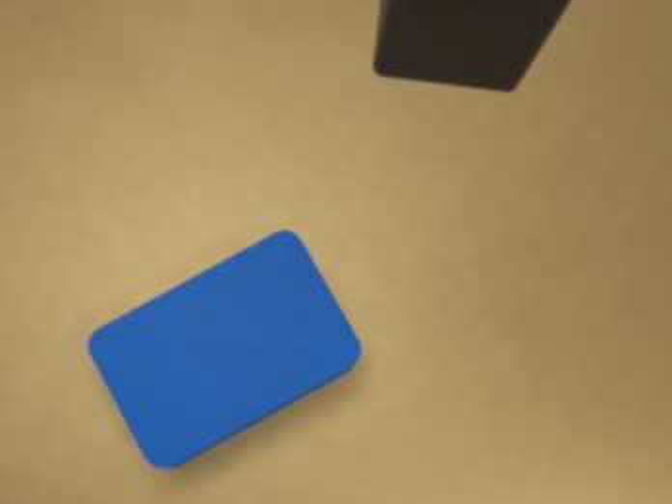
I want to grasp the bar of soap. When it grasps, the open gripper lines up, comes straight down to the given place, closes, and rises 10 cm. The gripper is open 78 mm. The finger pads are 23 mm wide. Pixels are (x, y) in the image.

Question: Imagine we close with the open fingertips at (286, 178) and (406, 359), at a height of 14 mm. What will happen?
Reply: A finger catches its edge, and pushes it aside.
